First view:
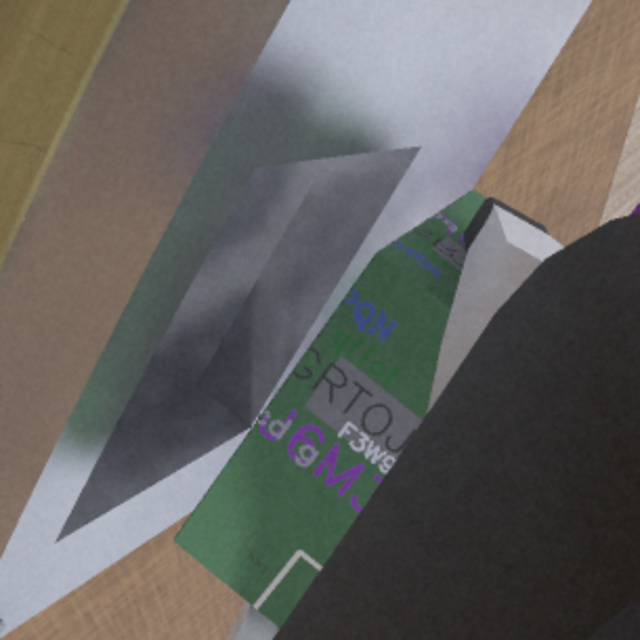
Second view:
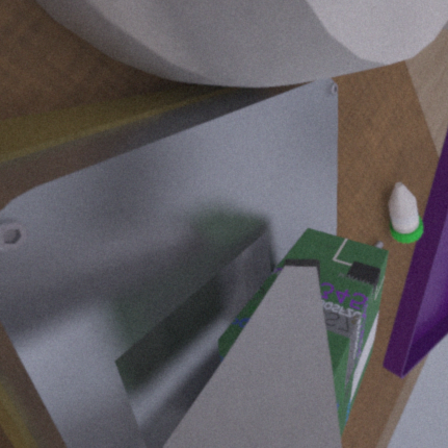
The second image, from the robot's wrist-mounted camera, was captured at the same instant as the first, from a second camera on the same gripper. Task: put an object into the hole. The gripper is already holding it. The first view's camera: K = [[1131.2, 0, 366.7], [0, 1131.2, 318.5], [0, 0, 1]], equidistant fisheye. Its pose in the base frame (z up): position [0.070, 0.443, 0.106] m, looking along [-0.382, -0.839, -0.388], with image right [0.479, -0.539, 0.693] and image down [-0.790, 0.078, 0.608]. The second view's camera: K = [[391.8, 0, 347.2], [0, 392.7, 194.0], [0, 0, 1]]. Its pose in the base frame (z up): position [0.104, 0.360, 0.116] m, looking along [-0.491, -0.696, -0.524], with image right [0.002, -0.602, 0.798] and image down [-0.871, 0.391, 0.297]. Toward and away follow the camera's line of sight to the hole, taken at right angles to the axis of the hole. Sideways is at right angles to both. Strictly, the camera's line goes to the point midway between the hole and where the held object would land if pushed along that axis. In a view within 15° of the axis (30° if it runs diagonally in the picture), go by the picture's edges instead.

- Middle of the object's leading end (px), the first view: (333,351)
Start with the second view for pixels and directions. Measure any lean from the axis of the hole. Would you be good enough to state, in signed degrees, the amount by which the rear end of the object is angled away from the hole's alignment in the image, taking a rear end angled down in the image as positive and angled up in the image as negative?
-2°
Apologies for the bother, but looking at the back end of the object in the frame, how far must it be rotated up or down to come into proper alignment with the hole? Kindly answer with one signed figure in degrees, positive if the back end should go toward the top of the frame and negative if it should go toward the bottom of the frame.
-2°
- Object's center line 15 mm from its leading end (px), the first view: (410,412)
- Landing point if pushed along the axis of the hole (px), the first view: (291,319)
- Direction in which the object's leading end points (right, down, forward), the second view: [-0.94, -0.24, 0.26]
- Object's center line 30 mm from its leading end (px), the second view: (354,363)
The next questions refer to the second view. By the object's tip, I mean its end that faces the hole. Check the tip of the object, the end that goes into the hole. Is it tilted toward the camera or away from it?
Toward the camera
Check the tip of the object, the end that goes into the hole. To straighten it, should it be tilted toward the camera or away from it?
Away from it
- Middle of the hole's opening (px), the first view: (252,327)
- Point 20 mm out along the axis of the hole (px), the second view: (274,378)
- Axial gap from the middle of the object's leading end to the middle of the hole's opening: 8.3 mm
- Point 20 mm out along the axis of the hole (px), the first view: (363,412)
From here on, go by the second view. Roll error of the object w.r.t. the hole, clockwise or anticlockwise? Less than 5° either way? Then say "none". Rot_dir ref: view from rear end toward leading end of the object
none
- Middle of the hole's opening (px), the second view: (220,354)
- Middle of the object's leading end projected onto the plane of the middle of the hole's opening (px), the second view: (252,324)
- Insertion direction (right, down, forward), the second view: [-0.91, -0.21, 0.36]
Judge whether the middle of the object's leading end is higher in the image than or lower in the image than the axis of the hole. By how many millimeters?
Higher, 11.9 mm
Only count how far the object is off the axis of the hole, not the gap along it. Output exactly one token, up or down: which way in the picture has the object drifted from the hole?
up
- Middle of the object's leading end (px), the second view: (272,332)
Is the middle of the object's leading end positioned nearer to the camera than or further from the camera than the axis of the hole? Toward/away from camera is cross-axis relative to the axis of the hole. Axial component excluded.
Further
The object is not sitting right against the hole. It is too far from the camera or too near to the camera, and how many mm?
Too far from the camera, by 10.8 mm.
